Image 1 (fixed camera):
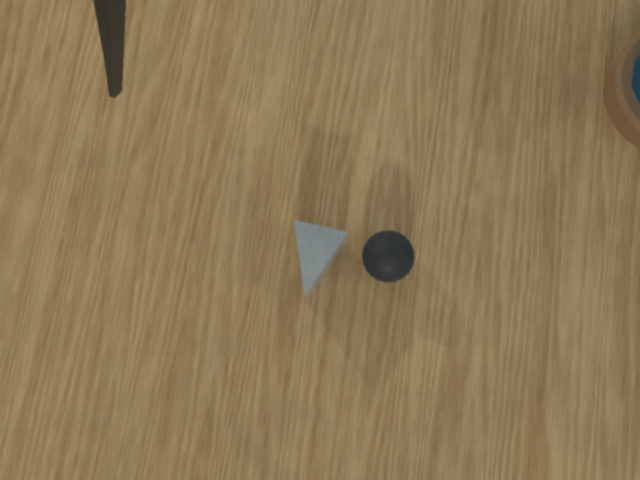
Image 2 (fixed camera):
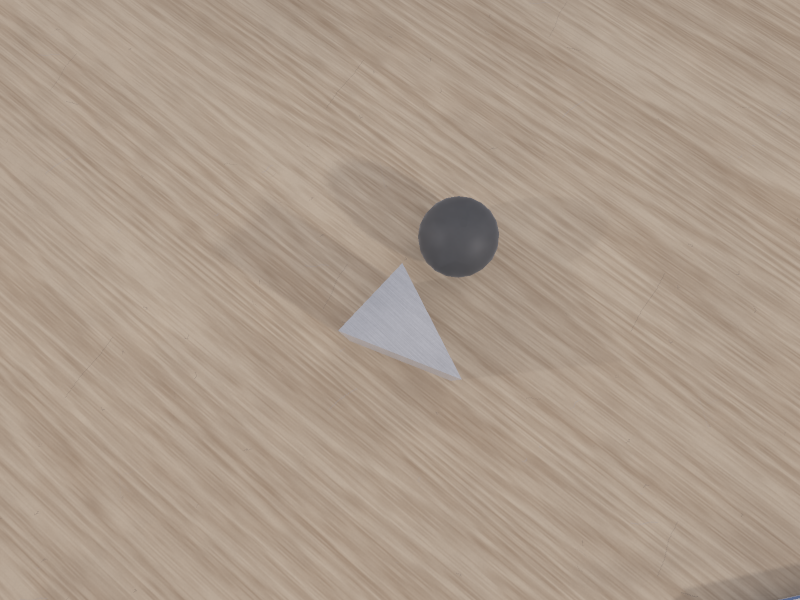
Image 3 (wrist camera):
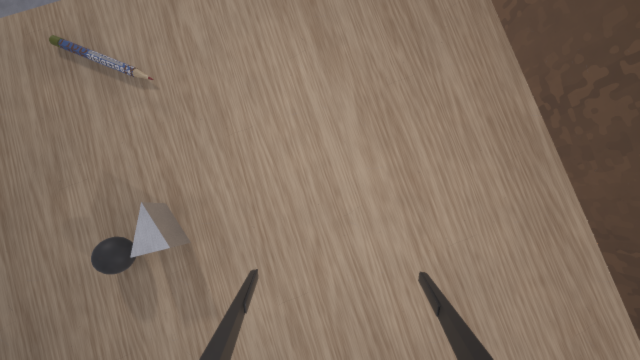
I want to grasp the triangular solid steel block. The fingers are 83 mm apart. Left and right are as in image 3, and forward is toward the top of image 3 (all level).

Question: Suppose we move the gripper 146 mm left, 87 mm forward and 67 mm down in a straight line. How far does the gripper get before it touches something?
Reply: All the way
